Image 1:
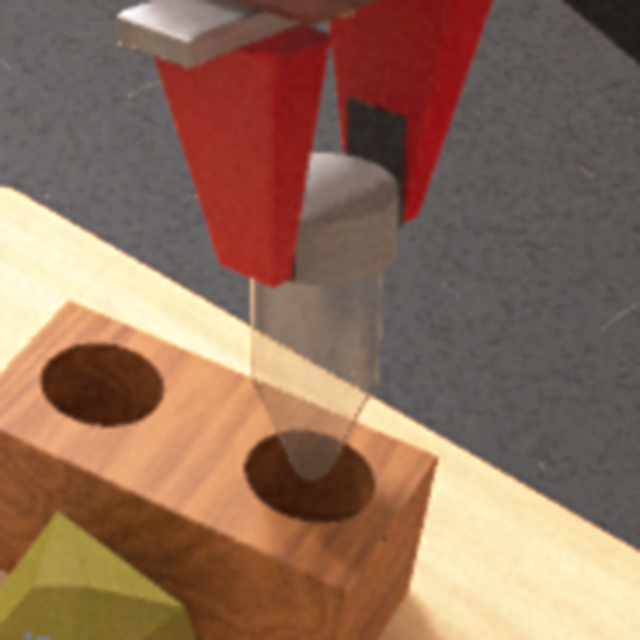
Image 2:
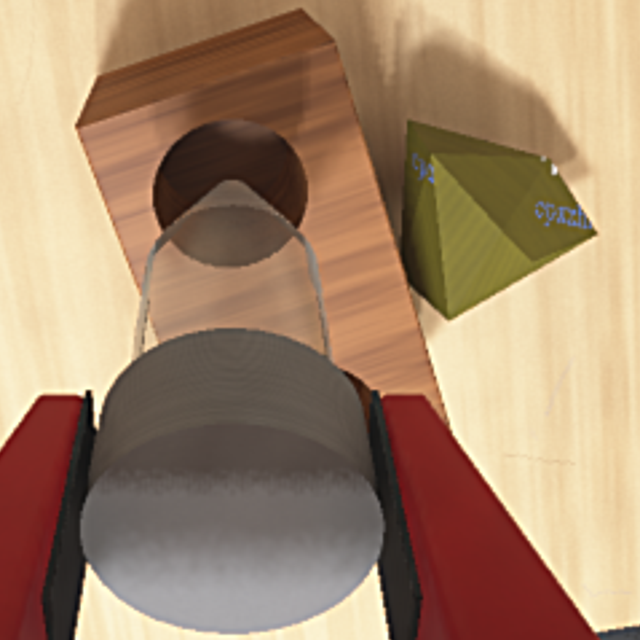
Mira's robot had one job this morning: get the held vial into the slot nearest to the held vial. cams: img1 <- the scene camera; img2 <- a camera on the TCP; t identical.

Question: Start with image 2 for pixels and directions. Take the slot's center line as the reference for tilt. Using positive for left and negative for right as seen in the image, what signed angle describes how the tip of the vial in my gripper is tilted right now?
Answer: -5°
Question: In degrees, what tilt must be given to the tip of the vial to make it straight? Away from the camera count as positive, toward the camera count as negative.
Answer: +11°
